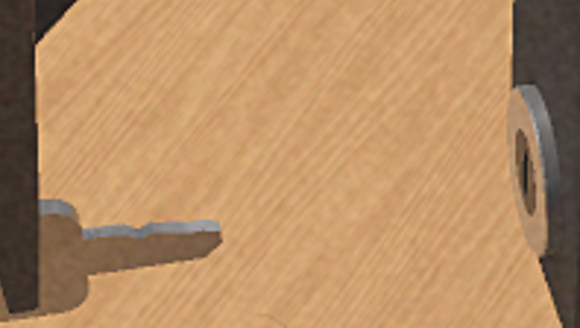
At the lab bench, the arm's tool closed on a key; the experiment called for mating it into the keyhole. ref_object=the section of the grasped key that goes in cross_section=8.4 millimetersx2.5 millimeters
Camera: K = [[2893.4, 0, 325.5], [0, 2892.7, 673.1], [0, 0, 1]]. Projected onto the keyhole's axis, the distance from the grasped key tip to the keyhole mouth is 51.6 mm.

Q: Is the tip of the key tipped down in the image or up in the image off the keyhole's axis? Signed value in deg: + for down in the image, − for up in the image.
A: 0
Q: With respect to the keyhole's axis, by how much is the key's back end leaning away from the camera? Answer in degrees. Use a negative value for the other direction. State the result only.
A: 0
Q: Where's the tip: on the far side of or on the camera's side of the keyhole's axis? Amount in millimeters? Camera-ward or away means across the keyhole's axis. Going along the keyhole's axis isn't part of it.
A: Hard to tell from this view: somewhere between 7.0 mm to the camera's side and 4.0 mm to the far side. A closer look or another angle would help.
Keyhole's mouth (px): [525, 172]
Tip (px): [220, 231]
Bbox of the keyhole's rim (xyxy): [523, 146, 528, 197]
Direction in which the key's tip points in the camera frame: [0.98, -0.16, 0.09]
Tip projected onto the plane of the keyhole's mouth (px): [532, 183]
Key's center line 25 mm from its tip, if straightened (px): [67, 255]
